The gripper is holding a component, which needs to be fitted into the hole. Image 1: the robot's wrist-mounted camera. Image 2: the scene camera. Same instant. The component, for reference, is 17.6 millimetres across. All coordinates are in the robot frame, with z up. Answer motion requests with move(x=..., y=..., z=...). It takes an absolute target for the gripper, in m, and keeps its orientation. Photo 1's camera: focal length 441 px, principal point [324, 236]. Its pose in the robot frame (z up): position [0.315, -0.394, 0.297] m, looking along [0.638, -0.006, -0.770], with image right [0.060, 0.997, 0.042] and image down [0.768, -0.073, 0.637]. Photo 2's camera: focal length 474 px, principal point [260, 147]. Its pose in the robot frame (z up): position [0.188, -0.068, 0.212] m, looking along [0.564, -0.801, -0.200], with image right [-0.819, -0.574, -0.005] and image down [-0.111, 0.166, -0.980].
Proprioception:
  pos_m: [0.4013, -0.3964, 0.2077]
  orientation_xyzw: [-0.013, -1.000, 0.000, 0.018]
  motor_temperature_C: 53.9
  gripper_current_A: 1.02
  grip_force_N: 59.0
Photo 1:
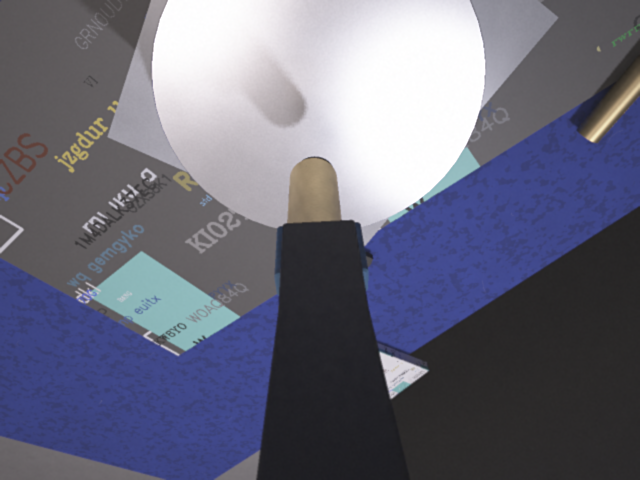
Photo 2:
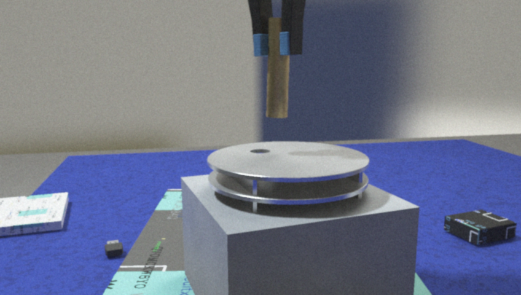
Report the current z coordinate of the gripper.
0.2077
